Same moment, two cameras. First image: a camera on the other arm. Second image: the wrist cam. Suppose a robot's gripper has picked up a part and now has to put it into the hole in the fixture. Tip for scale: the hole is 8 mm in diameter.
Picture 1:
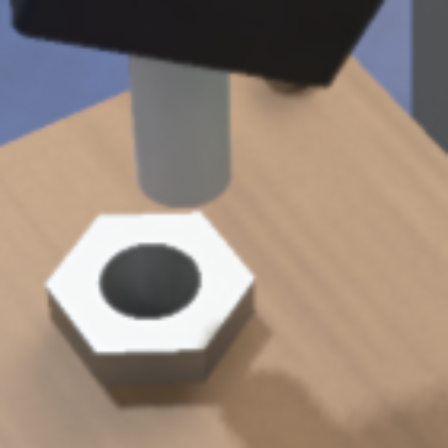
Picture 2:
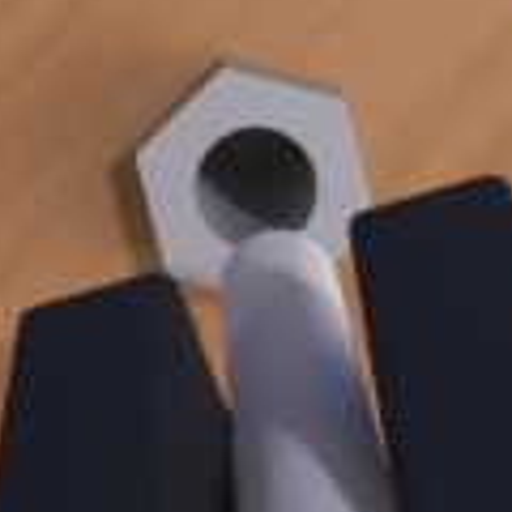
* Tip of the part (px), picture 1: (184, 173)
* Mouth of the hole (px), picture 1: (150, 281)
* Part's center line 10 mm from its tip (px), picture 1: (179, 73)
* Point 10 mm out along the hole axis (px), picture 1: (143, 190)
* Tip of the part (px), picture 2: (278, 289)
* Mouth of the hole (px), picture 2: (256, 188)
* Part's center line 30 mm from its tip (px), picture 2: (314, 496)
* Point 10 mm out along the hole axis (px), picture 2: (263, 232)
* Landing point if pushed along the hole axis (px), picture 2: (268, 233)
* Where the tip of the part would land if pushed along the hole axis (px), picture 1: (189, 279)
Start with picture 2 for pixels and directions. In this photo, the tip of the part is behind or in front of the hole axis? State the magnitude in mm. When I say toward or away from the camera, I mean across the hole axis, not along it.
Behind, 3.0 mm
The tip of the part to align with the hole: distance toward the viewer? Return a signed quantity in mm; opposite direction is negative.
3.0
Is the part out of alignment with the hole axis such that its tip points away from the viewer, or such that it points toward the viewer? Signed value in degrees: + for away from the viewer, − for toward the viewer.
0.0
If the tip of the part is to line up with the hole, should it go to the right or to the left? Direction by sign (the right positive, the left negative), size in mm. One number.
-0.3
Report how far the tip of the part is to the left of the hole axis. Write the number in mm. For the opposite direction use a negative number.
-0.3
